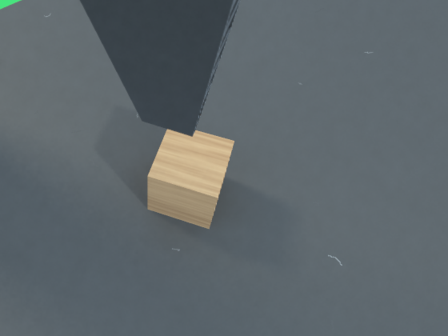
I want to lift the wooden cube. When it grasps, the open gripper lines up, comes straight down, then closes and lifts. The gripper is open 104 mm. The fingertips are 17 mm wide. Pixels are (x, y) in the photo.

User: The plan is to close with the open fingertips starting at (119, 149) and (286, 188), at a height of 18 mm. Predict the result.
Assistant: It's held firmly, and lifts cleanly.
